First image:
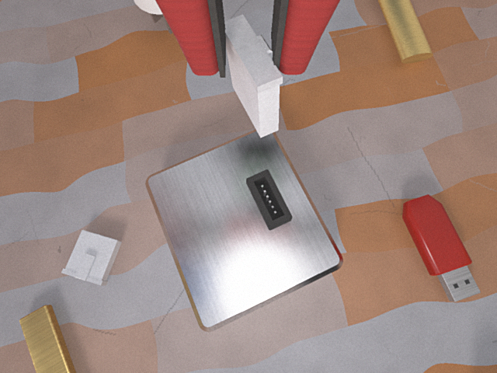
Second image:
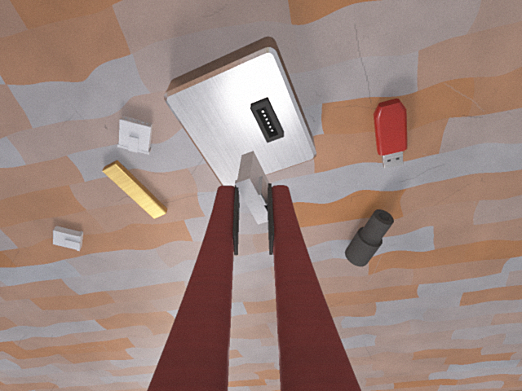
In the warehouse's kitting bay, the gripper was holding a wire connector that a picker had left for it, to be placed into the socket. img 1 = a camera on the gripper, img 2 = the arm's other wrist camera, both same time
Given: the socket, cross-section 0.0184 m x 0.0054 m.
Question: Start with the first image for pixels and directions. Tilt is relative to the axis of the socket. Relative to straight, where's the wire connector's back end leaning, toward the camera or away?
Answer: It's leaning away from the camera.

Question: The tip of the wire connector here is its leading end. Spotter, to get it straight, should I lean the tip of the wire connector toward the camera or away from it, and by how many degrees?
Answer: Away from the camera, 5°

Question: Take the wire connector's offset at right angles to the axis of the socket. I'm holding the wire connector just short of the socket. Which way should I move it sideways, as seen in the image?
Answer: Right.

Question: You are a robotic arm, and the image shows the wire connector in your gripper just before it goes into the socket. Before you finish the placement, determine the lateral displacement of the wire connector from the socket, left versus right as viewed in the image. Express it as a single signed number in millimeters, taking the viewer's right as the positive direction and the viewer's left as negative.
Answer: -5.3 mm

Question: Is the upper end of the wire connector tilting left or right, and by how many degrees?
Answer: Left, 2 degrees

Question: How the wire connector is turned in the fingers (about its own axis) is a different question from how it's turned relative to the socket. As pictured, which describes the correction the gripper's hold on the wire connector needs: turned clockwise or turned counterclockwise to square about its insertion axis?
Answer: It needs to be turned clockwise.

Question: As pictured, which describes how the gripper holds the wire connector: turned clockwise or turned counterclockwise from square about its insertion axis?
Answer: It's held turned counterclockwise from square.

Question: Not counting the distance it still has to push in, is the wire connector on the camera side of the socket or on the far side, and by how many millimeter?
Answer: On the far side, 9.6 mm.

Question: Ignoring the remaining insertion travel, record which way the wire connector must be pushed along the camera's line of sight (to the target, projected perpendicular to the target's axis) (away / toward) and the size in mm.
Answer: Toward, 9.6 mm
